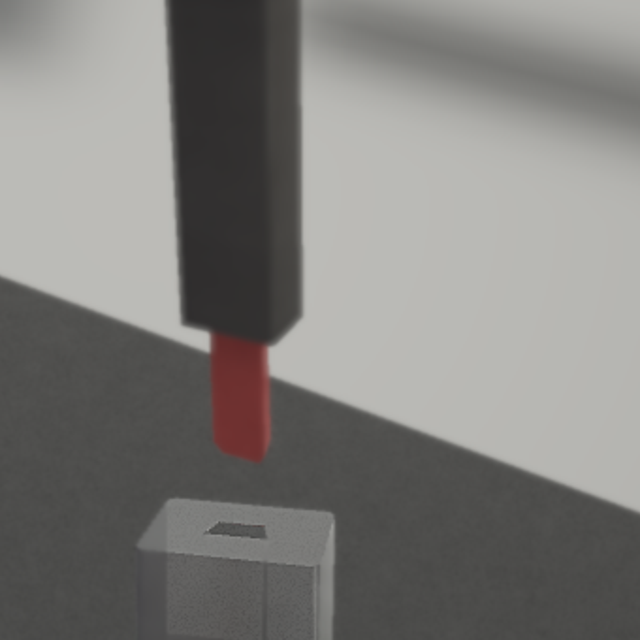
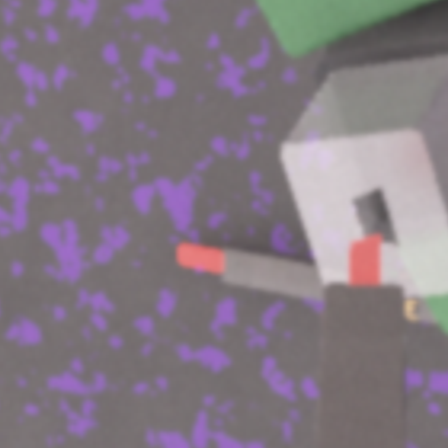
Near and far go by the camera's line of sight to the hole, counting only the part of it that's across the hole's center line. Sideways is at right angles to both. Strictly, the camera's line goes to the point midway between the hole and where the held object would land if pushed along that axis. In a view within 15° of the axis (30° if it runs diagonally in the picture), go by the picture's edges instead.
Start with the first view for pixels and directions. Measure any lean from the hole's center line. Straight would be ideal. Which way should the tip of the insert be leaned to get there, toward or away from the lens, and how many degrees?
Toward the lens, 17°

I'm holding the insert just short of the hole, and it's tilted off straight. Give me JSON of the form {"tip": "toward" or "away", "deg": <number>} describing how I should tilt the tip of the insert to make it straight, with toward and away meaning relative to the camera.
{"tip": "toward", "deg": 17}

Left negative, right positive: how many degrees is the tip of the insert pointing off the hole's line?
2°

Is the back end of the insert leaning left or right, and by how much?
Left, 2°

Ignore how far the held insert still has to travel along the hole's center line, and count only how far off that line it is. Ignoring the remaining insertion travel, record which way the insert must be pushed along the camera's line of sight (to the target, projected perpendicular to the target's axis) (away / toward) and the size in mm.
Away, 1.6 mm

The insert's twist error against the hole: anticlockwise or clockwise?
The twist error is clockwise.

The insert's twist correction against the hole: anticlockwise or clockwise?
The twist correction is anticlockwise.

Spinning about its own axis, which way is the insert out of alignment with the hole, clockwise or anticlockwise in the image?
It's out clockwise.
